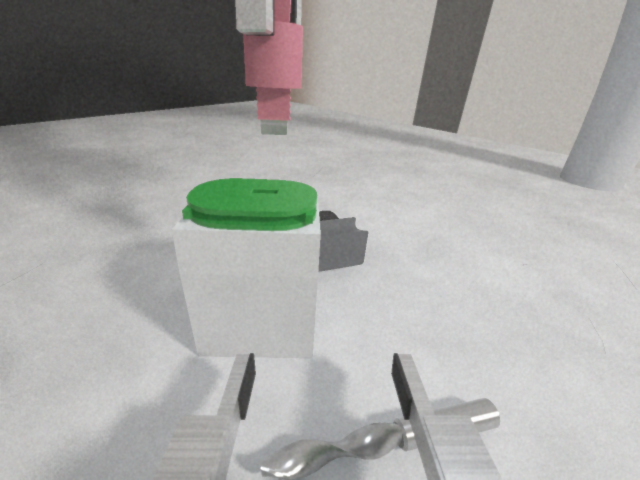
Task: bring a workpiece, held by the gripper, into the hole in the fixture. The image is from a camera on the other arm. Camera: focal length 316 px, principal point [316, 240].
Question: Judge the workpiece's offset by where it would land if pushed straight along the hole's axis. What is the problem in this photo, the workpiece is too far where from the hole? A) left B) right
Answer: B

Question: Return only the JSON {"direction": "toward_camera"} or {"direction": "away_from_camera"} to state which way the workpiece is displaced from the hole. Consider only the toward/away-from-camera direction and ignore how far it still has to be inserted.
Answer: {"direction": "away_from_camera"}

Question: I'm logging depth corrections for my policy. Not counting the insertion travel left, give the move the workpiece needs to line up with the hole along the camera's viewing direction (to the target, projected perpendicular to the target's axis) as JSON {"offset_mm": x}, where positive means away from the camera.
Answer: {"offset_mm": -5}
